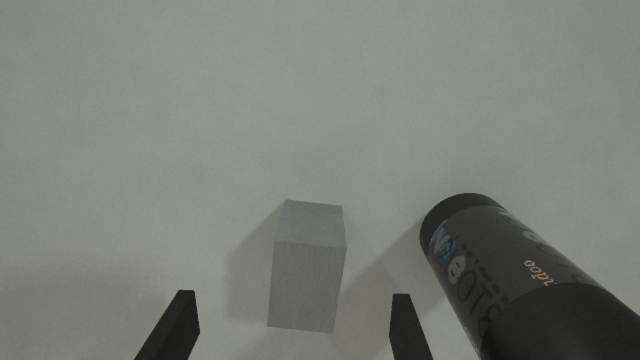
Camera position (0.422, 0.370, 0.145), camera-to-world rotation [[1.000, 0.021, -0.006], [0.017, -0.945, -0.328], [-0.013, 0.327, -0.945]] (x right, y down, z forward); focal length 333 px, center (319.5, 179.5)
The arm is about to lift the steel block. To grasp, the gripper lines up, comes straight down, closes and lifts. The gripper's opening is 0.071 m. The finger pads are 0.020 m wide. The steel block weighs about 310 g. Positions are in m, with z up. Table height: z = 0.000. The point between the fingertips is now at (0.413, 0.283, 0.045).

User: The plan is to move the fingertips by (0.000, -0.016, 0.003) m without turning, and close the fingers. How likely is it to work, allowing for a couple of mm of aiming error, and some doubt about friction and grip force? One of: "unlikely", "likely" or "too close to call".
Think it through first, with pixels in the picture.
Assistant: Open fingertips: (200, 352) and (389, 355)
Their height above the table: 0.048 m
Way in: clear.
Between the pads: nothing. They close 0.009 m short of it.
Answer: unlikely
